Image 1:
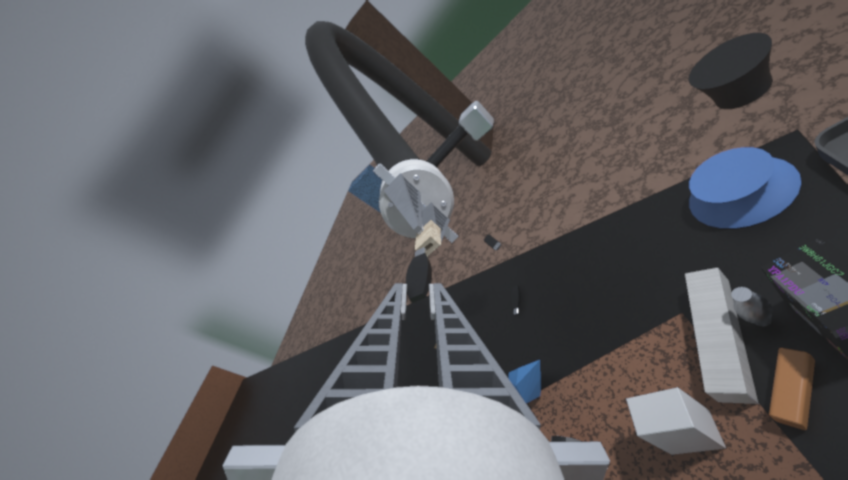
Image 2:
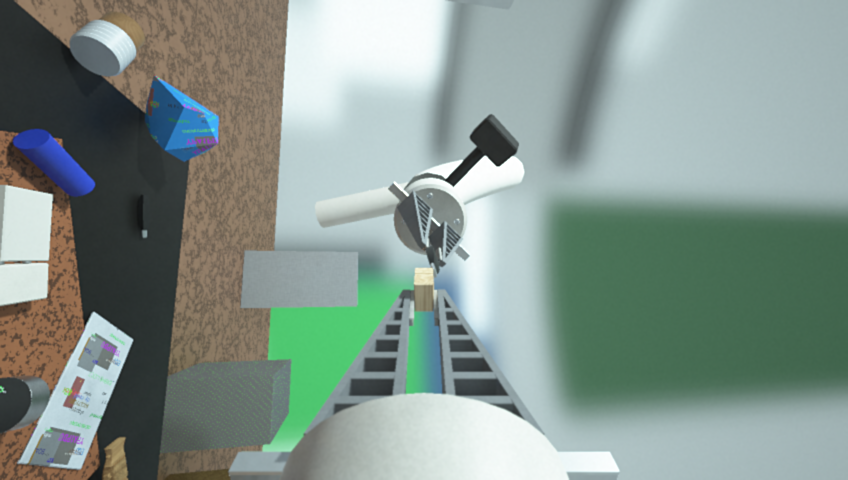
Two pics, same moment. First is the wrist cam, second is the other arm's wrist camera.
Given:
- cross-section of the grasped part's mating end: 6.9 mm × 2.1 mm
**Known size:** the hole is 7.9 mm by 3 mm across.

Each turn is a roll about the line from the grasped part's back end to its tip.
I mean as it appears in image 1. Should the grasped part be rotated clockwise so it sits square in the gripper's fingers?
yes
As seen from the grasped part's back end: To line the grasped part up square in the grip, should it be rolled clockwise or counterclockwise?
clockwise
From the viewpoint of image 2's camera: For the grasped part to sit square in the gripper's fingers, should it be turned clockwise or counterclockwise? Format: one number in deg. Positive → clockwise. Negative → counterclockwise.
-27.7
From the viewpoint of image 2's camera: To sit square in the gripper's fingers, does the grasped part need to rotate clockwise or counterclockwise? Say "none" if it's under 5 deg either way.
counterclockwise
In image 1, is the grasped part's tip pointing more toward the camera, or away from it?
away
